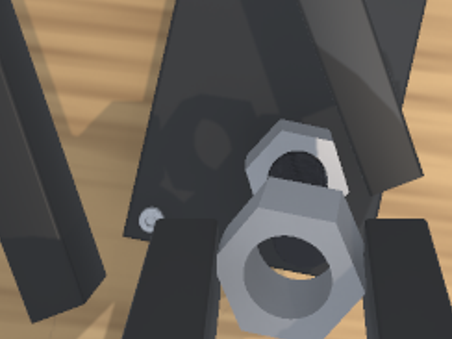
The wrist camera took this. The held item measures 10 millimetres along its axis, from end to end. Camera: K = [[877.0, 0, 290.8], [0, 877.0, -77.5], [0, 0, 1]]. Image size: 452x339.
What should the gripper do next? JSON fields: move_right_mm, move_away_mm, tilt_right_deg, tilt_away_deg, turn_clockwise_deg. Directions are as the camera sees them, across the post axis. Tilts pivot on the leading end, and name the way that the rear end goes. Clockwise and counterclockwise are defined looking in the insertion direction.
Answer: {"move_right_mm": 1.5, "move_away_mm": 6.7, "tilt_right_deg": 12, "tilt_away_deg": -6, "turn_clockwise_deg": 0}

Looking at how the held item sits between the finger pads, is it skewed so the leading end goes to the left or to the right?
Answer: Right

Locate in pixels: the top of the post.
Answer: (305, 236)

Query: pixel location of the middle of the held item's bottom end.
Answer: (297, 241)

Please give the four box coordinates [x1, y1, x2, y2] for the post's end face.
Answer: [272, 203, 338, 269]

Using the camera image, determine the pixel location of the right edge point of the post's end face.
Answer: (338, 231)

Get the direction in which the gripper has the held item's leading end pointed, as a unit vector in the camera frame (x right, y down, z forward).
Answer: [0.14, -0.15, 0.98]

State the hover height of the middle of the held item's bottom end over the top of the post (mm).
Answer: 18.4 mm

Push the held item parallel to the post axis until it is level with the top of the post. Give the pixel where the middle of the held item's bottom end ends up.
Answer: (292, 200)

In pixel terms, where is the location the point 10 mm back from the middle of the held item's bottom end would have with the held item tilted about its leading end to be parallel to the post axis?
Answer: (300, 268)

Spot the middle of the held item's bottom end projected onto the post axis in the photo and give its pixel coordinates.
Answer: (312, 282)
